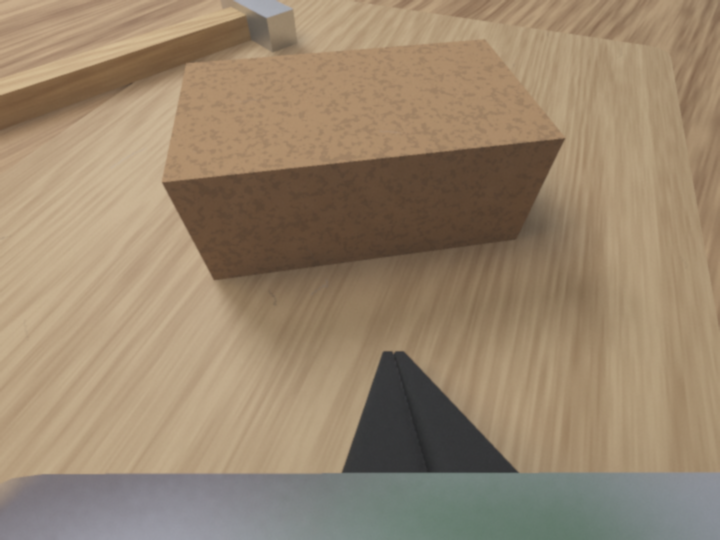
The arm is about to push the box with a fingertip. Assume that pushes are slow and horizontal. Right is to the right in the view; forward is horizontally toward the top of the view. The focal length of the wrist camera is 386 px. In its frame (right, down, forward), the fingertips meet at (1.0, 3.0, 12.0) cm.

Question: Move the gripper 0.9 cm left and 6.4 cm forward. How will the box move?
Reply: It slides along with almost no turn.

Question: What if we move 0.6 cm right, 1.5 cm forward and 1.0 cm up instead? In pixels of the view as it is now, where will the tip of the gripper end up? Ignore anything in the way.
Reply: (412, 307)

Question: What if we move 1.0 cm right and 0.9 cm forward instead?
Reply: (422, 339)

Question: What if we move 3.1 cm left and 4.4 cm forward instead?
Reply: (304, 256)

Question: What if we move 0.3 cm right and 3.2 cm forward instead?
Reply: (397, 283)
